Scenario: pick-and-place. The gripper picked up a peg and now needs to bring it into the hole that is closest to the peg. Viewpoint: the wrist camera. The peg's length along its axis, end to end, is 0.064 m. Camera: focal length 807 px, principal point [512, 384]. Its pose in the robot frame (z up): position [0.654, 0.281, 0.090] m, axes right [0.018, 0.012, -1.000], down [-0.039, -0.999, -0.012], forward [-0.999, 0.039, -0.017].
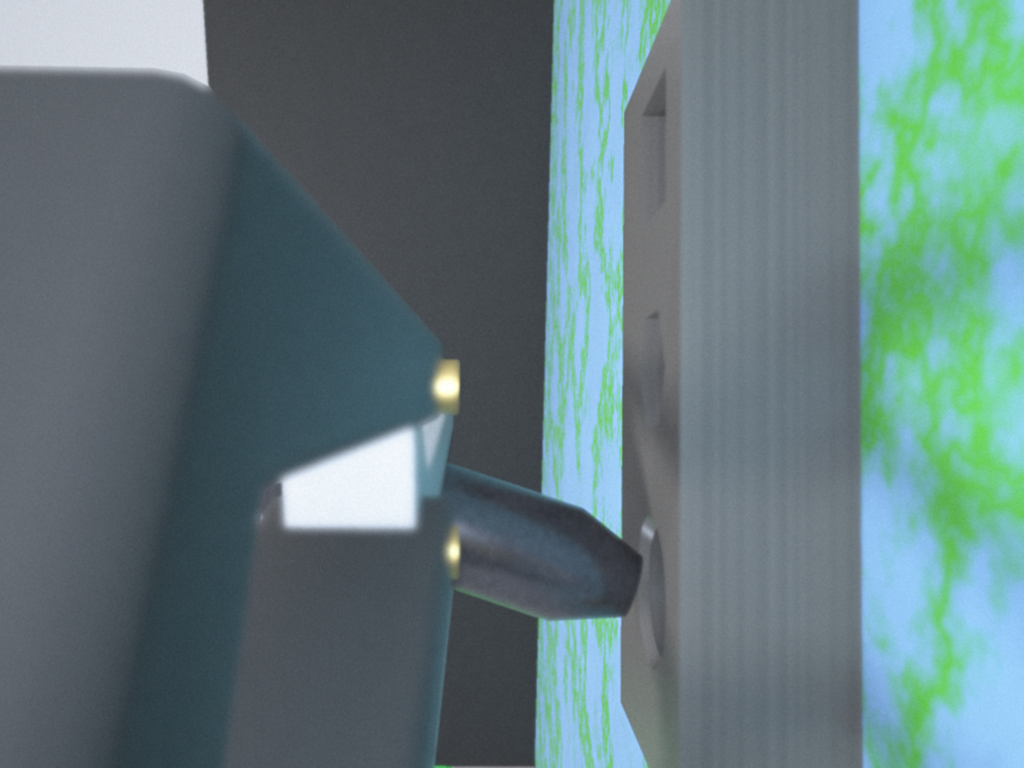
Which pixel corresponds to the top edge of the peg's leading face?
[641, 555]

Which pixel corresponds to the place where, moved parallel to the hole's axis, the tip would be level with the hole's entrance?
[651, 586]

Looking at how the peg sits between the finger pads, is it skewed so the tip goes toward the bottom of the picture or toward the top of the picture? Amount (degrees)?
down, 16.0°

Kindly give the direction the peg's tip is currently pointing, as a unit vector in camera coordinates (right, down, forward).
[0.95, 0.31, -0.04]

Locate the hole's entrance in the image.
[650, 591]

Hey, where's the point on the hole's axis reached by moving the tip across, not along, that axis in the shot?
[631, 591]

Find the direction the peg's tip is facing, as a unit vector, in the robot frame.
[0.05, -0.30, -0.95]

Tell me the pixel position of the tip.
[632, 586]

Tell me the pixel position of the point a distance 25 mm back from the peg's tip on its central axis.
[470, 531]

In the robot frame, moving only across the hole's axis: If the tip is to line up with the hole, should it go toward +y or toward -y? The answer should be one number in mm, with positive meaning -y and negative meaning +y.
1

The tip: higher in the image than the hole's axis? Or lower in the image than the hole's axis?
higher

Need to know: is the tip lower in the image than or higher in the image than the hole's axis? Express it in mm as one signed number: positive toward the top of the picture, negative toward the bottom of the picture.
1

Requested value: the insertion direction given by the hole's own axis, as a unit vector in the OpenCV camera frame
[1.00, 0.01, 0.02]

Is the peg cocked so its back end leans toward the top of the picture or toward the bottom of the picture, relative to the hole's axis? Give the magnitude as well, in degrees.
up, 17.7°

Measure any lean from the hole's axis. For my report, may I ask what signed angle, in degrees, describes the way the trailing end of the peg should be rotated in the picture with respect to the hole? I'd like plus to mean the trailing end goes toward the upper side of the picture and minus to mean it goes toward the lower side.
-17.7°

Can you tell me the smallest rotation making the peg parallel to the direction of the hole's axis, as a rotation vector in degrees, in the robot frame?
[17, 3, 0]

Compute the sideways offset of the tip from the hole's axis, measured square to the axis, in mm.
1 mm
